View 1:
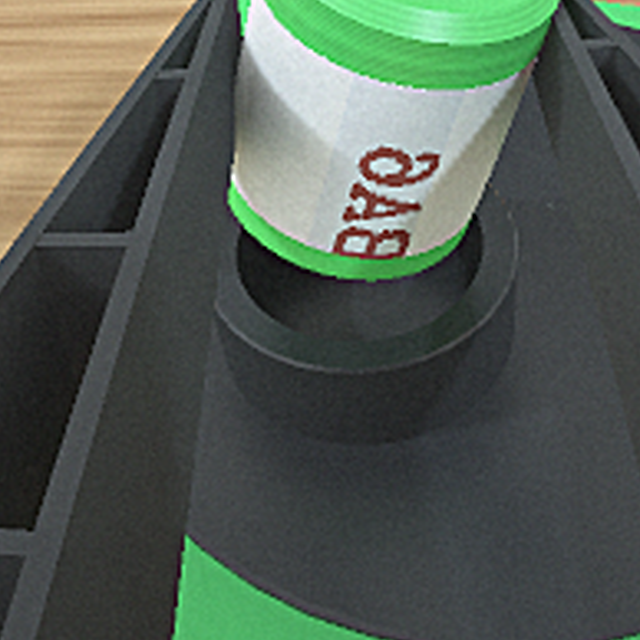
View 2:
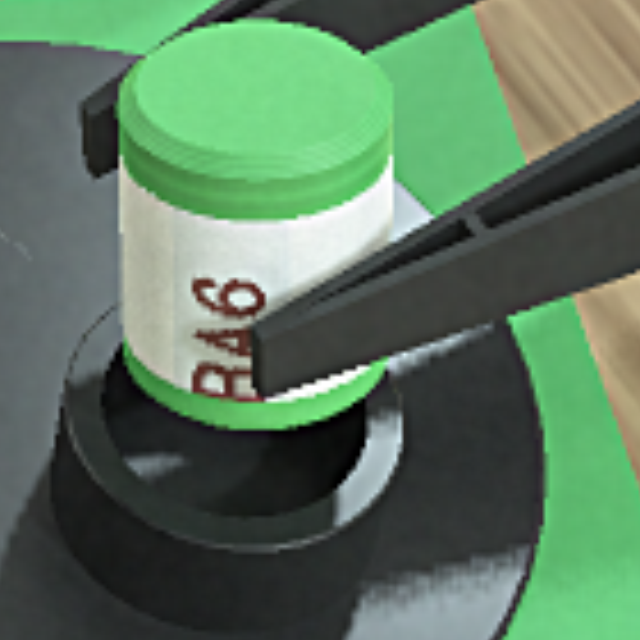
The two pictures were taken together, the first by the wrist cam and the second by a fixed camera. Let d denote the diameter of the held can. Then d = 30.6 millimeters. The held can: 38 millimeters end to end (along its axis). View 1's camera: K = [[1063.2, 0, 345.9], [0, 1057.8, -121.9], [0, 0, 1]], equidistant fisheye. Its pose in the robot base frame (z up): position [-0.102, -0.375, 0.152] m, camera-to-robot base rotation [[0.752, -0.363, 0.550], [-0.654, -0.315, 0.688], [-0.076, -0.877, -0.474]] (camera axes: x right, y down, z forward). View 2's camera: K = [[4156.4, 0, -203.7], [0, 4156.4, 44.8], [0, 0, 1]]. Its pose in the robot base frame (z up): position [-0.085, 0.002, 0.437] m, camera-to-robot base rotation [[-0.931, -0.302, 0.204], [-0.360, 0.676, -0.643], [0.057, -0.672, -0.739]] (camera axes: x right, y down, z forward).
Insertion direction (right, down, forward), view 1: [0.08, 0.88, 0.47]
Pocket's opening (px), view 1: (359,244)
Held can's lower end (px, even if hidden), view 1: (344,192)
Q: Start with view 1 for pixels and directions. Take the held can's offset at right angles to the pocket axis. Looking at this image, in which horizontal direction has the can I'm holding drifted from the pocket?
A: To the left.
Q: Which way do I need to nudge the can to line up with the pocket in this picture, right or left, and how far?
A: Right, 1.1 mm
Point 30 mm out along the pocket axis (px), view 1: (340,62)
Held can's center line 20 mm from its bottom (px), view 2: (255,218)
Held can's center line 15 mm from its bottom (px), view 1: (371,102)
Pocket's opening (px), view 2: (234,408)
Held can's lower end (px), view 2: (255,359)
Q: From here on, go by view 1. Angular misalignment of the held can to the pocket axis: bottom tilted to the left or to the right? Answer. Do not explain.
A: Left
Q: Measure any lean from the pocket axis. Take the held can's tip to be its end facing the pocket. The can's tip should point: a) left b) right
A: b
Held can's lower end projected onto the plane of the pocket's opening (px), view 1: (350,247)
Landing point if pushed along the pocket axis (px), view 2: (243,413)
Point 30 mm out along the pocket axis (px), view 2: (270,246)
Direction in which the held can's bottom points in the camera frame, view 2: [0.06, 0.84, 0.54]
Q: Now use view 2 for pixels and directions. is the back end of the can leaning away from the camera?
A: yes
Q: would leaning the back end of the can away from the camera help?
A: no
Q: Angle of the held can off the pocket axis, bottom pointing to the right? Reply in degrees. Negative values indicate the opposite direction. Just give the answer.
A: 10
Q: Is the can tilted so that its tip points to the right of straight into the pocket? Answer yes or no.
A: yes
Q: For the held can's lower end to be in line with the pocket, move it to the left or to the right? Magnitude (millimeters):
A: Left, 1.1 mm
